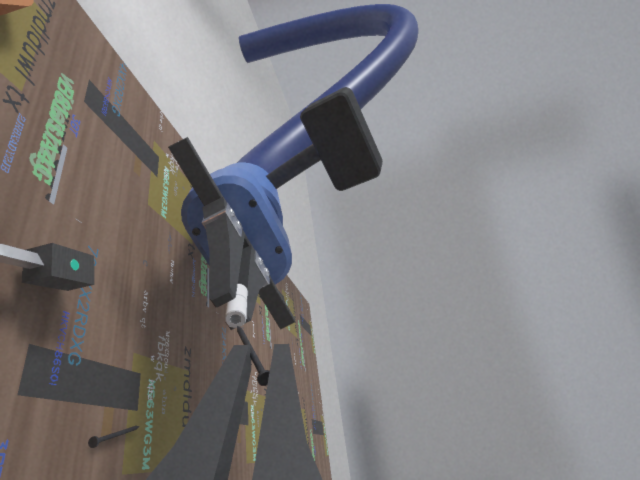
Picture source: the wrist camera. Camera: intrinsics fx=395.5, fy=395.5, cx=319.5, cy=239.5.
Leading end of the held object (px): (237, 326)
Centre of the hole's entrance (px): (235, 319)
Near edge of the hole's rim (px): (236, 314)
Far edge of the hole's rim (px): (235, 324)
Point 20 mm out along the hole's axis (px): (232, 349)
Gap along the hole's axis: 9.4 mm
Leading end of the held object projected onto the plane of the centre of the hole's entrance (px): (238, 312)
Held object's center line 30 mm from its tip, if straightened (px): (233, 380)
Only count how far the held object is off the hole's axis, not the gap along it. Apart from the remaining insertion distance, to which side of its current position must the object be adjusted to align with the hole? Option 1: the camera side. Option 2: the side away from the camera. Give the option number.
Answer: 2
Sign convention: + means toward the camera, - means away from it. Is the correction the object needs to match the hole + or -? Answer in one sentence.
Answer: The correction is -.
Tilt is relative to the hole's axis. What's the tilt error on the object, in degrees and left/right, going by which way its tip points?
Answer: 16° left
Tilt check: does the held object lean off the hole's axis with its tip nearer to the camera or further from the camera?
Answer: Further
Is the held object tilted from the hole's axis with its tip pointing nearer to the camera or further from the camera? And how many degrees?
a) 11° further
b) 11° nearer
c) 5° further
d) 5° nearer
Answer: c
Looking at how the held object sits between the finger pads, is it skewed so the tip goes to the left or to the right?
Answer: Left
